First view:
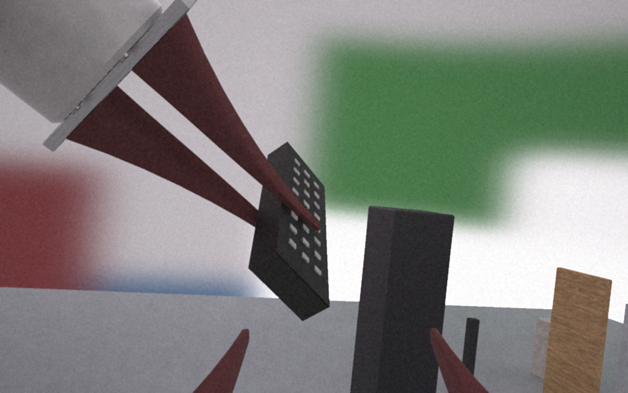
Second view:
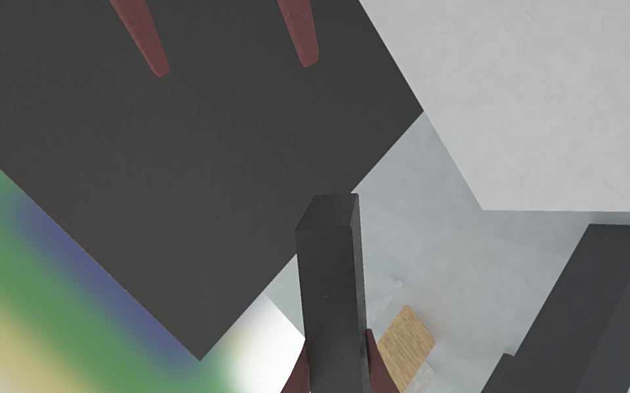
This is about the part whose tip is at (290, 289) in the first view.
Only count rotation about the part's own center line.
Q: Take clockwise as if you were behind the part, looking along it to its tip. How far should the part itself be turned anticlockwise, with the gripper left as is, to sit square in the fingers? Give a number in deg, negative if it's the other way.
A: -5

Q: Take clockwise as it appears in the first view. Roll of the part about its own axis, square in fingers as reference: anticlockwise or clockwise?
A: Clockwise

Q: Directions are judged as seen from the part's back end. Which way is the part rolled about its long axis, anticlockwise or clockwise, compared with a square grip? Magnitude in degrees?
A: 5° anticlockwise
